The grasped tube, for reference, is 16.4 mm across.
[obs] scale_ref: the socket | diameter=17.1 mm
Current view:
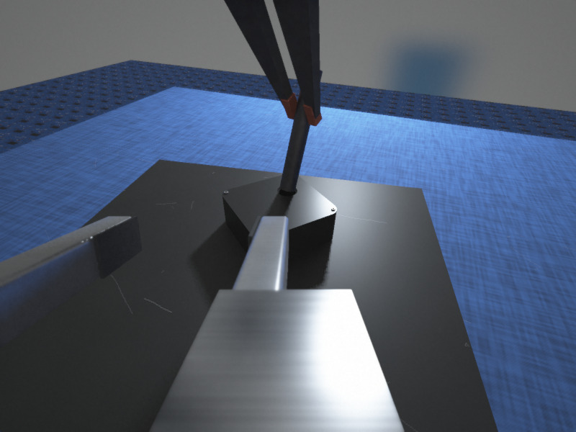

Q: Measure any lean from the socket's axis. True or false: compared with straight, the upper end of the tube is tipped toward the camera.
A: False

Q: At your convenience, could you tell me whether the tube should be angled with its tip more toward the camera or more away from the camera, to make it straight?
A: Away

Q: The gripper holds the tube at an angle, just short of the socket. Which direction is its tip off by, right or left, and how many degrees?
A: Left, 11 degrees

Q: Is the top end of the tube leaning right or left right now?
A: Right
